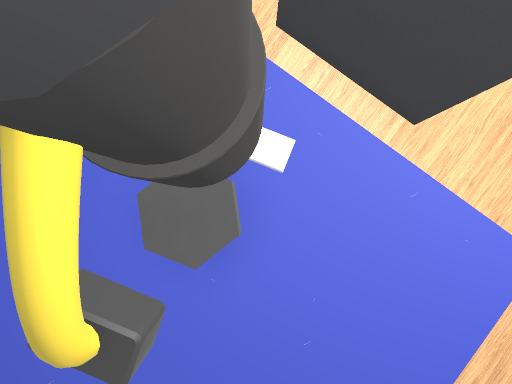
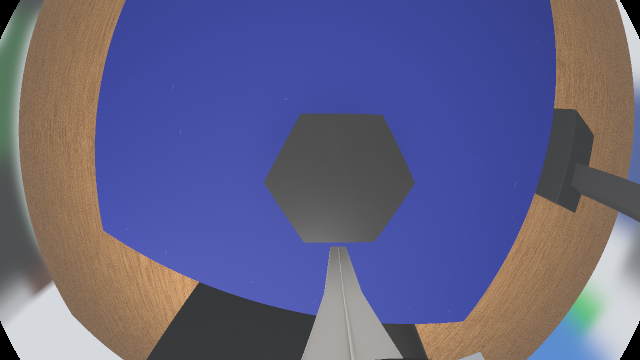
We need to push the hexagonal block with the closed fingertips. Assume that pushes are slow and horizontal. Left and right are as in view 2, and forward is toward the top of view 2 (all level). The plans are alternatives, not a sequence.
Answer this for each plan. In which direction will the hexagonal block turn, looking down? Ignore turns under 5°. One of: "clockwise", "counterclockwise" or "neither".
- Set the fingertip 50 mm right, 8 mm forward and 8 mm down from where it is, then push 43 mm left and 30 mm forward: clockwise
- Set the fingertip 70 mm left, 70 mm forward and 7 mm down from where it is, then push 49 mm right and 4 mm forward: clockwise
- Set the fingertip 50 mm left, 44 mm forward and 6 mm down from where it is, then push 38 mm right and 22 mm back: counterclockwise
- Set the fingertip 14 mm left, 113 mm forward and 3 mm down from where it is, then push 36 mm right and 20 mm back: clockwise
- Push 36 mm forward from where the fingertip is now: neither
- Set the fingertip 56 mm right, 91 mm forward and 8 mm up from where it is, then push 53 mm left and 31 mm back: neither
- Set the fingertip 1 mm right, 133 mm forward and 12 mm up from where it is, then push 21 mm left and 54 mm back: counterclockwise
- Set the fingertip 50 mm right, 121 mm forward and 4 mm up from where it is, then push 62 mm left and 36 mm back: counterclockwise
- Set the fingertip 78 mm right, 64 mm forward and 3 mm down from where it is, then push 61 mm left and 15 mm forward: counterclockwise
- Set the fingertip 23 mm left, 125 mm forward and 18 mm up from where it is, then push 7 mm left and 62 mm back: counterclockwise
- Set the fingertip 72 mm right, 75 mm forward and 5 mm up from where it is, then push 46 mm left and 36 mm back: clockwise
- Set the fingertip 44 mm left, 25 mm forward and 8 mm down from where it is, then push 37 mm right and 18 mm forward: counterclockwise
